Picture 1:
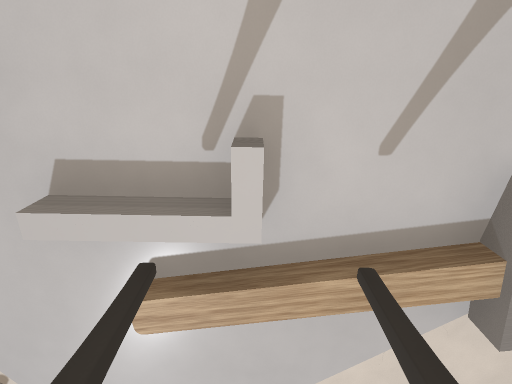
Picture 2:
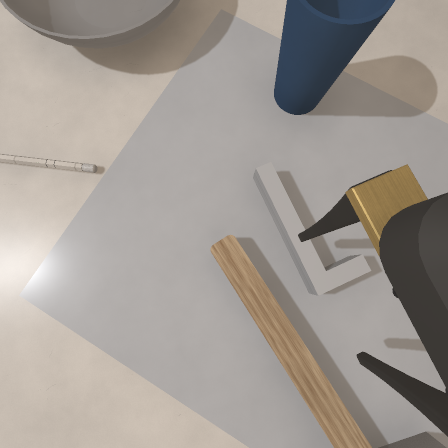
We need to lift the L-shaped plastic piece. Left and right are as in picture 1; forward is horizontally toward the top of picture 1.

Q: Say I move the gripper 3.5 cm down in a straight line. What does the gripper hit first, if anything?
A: The L-shaped plastic piece
